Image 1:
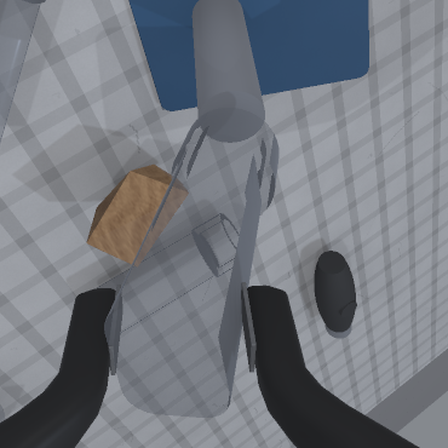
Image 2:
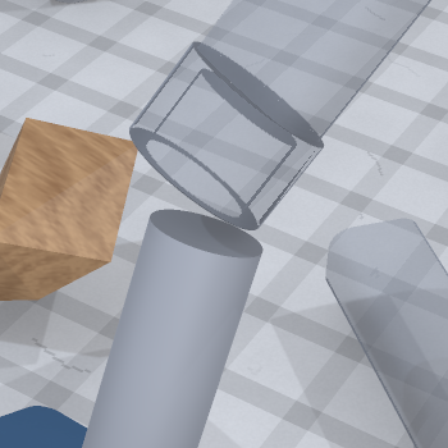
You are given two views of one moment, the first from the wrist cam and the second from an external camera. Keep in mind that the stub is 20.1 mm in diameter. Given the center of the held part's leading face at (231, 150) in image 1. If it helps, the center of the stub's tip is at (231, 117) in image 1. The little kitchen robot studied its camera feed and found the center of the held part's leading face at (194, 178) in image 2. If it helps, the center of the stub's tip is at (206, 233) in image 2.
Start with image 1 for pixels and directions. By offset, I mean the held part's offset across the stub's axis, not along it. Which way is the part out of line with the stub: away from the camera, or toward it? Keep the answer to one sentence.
It is out of line away from the camera.
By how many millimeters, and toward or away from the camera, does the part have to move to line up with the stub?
6 mm toward the camera.
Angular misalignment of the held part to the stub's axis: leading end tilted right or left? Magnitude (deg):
Right, 11°
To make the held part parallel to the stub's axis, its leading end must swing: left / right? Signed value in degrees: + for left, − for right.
+11
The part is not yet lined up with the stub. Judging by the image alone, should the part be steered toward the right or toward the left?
Toward the right
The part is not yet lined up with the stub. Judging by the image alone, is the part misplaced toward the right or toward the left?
Toward the left
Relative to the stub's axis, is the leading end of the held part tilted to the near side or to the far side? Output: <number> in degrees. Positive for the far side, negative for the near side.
+17
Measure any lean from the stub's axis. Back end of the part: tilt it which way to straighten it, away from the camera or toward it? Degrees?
Away from the camera, 17°
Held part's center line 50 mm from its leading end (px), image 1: (198, 259)
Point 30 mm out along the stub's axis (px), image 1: (242, 192)
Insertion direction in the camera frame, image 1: [-0.02, -0.60, 0.80]
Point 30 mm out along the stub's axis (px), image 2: (259, 63)
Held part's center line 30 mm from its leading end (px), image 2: (303, 37)
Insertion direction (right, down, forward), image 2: [-0.30, 0.88, 0.35]
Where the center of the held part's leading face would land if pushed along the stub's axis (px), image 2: (182, 217)
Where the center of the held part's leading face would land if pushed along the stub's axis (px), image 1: (229, 134)
